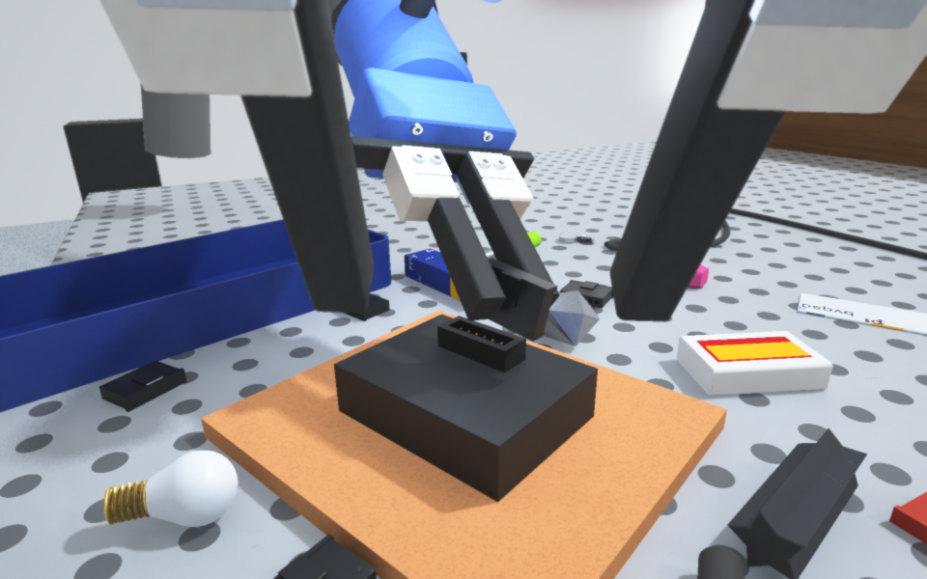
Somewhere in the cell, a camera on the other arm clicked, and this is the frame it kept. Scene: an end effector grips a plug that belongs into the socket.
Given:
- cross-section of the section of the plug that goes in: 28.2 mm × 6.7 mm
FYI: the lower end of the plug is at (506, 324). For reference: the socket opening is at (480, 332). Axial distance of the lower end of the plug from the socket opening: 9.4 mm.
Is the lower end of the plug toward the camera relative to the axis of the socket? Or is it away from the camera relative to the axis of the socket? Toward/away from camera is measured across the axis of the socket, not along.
Toward
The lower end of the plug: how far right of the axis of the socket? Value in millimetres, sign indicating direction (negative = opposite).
10.2
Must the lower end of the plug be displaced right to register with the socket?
No
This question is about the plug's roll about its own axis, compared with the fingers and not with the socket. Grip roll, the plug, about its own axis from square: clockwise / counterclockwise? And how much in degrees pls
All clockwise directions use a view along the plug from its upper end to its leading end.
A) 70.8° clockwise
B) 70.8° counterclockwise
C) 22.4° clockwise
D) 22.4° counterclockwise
D
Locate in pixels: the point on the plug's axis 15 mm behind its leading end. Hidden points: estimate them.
(515, 288)
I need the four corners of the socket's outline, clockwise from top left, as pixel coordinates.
(447, 325), (459, 319), (515, 339), (503, 345)
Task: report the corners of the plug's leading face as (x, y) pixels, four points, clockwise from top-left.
(472, 312), (483, 308), (542, 337), (532, 342)
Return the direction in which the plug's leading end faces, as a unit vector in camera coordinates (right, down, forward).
[-0.17, 0.91, 0.37]
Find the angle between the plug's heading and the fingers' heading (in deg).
61.9
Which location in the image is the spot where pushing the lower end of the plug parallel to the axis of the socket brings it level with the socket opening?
(506, 346)
